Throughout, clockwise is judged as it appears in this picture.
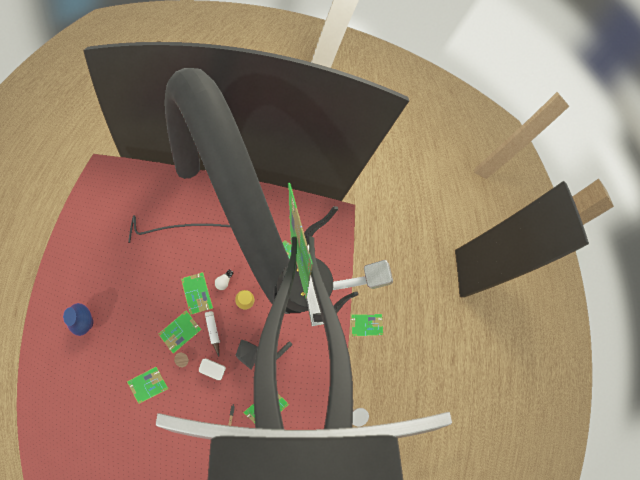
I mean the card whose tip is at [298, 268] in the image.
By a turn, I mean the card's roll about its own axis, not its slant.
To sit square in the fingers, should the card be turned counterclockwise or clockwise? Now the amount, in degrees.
15 degrees clockwise
